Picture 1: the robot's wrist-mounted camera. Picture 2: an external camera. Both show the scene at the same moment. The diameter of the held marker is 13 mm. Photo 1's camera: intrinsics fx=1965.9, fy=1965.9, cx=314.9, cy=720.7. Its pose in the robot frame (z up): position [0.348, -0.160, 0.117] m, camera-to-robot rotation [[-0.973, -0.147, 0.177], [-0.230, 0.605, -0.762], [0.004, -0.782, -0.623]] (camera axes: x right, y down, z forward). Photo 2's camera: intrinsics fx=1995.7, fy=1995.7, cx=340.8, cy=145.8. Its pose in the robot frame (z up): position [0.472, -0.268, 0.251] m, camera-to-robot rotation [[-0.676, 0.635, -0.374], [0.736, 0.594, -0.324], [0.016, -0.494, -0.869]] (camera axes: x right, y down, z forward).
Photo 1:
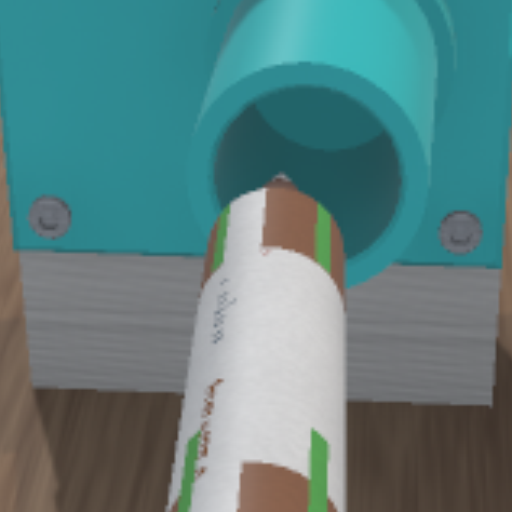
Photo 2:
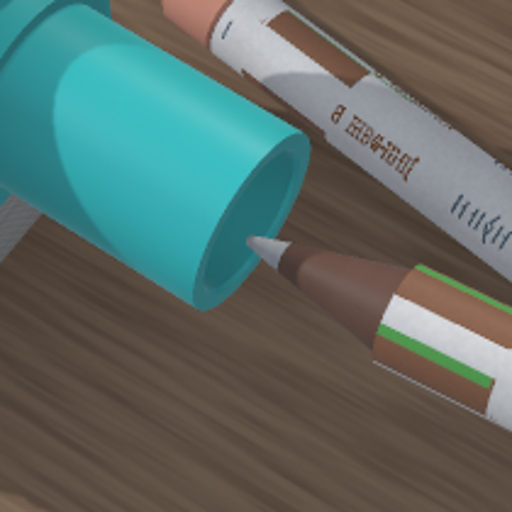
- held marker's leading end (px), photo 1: [281, 179]
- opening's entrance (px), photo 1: [306, 182]
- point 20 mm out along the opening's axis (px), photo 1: [290, 267]
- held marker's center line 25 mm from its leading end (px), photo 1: [274, 271]
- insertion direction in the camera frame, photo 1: [0.08, -0.62, 0.78]
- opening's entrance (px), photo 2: [252, 222]
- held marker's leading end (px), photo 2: [248, 239]
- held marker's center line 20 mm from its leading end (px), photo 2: [392, 310]
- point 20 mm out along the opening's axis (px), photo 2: [389, 304]
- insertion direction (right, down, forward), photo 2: [-0.83, -0.49, 0.26]
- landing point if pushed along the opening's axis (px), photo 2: [240, 235]
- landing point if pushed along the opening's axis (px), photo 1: [282, 175]
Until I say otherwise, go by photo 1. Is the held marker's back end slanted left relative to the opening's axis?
no
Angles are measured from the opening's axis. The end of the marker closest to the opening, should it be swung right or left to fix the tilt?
It should be swung right.
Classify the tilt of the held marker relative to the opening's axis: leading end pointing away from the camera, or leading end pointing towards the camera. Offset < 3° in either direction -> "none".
away
